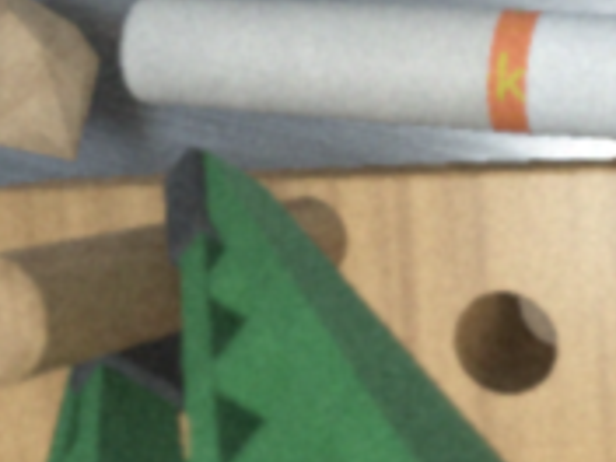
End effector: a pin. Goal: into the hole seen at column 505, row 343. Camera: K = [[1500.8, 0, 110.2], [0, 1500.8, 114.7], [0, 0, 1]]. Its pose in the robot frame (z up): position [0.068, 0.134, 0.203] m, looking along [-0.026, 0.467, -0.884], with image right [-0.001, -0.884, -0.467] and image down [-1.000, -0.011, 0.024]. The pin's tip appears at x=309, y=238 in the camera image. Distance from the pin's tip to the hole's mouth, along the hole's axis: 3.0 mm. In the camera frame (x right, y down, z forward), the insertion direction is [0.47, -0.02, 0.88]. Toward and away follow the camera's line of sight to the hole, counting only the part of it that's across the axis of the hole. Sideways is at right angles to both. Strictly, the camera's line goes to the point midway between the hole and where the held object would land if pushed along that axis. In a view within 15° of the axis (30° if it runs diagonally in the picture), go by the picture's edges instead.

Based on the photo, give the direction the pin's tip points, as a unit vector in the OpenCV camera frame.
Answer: [0.46, -0.02, 0.89]
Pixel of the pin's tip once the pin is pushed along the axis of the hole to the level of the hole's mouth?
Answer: x=318, y=236
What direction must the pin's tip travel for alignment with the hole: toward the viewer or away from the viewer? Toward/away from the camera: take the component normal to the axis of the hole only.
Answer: Toward
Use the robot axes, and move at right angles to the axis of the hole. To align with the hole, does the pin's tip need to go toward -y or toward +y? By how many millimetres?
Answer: -y, 22.0 mm
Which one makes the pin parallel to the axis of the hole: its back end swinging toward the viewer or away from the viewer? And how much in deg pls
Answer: Away, 1°
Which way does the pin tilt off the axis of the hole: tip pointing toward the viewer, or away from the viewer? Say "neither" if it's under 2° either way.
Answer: neither
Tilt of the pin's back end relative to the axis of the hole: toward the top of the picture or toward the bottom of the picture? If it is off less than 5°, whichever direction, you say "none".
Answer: none
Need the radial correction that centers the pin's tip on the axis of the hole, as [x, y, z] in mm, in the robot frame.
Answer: [-10.9, -22.0, 0.0]
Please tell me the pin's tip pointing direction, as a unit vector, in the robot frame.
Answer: [-0.01, 0.01, -1.00]
